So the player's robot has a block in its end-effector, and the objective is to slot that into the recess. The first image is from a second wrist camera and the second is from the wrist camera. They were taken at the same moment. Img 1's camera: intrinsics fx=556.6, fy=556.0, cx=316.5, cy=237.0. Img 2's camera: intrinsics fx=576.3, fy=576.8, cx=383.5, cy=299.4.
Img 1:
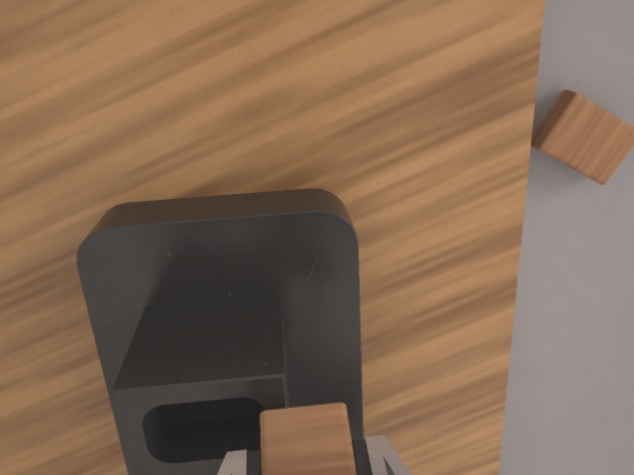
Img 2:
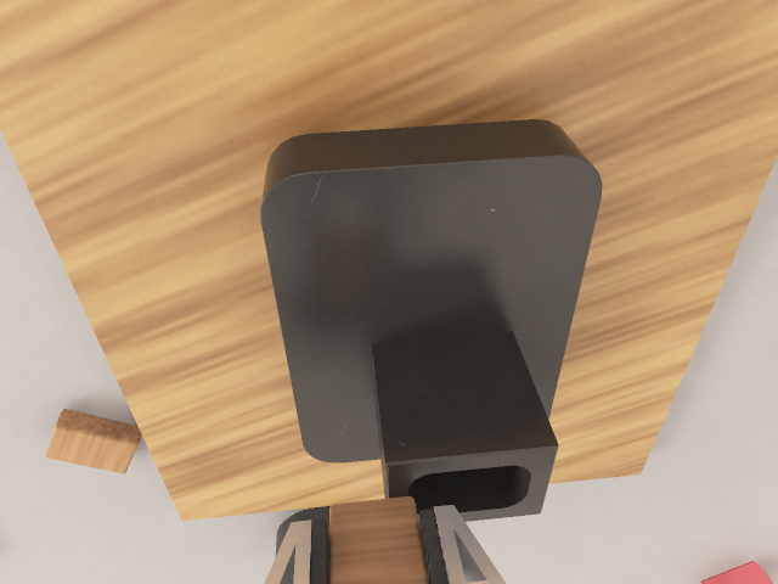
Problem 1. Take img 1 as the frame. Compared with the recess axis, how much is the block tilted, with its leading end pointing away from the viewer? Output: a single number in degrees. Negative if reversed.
-18

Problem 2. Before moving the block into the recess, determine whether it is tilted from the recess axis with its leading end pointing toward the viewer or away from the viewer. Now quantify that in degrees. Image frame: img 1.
toward, 18°

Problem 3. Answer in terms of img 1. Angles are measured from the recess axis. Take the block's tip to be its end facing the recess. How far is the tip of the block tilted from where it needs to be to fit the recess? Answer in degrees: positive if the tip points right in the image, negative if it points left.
-2°

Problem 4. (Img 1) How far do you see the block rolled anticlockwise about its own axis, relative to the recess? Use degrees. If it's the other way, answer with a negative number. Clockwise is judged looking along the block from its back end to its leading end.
+1

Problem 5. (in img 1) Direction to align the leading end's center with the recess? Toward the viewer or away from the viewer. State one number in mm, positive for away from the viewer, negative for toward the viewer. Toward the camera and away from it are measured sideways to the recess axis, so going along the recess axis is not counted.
+4.2

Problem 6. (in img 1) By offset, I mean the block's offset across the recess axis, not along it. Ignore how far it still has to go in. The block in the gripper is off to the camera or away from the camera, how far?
To the camera, 4.2 mm.
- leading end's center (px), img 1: (303, 415)
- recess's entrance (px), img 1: (206, 431)
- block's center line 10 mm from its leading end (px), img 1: (308, 470)
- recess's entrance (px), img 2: (469, 491)
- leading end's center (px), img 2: (372, 513)
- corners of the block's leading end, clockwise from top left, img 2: (328, 503), (413, 494), (415, 523), (332, 532)
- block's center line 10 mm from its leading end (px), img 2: (376, 557)
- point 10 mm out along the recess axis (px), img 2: (482, 545)
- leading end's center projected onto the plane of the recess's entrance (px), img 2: (372, 508)
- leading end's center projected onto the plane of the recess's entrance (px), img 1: (303, 411)
